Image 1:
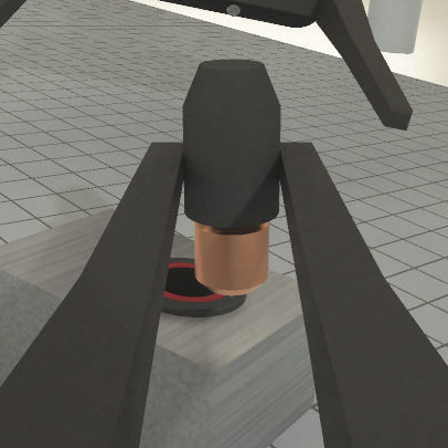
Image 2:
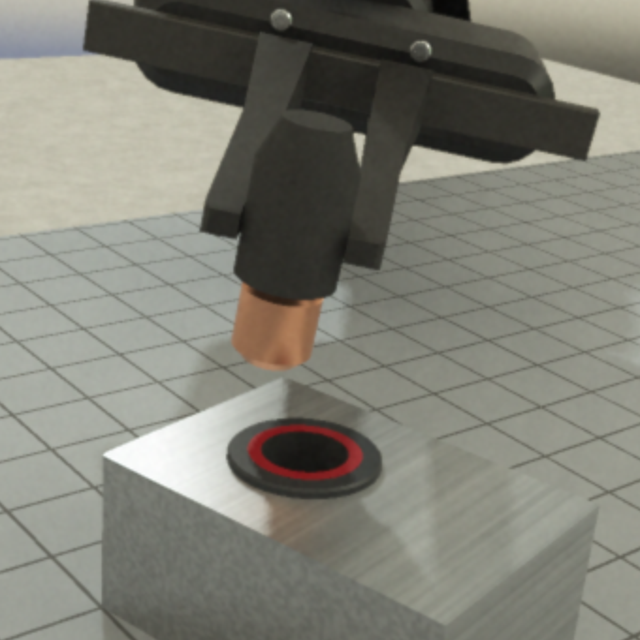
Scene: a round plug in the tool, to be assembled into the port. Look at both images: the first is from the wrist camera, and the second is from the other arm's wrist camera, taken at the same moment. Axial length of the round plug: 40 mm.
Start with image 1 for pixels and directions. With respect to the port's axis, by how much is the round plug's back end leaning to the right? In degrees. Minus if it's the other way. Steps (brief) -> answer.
Tip at (231, 284)
30 mm back along its center line: (231, 121)
If it were straight, that would be at (252, 122)
The difference has a component of 21.2 px to the left
At about 5.92 px/mm, that's 21.2 / 5.92 = 3.6 mm
Its back end leans asin(3.6 / 30) = 7° that way, so its tip points to the right
Answer: -7
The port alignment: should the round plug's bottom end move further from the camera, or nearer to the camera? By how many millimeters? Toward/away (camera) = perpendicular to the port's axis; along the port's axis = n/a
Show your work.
Image 1: tip at (231, 284), port at (188, 281)
Image 2: tip at (269, 357), port at (305, 451)
Let g be the gap along the axis, d the offset away from image 1's camera, and s the offset to the right in image 1
s ≈ 8.2 mm
In image 1 it looks 0.4 mm out along the axis: 0.9 g + 0.43 d - 0.01 s = 0.4
In image 2 it looks 14.6 mm out along the axis: 0.89 g - 0.46 d + 0.03 s = 14.6
Solving: g = 8.0 mm, d = -15.7 mm
Answer: further, 15.7 mm
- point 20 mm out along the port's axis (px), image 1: (199, 187)
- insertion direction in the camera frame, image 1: [-0.12, 0.95, 0.29]
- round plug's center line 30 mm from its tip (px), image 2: (304, 182)
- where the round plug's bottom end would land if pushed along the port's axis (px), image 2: (266, 402)
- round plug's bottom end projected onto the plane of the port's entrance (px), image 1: (226, 324)
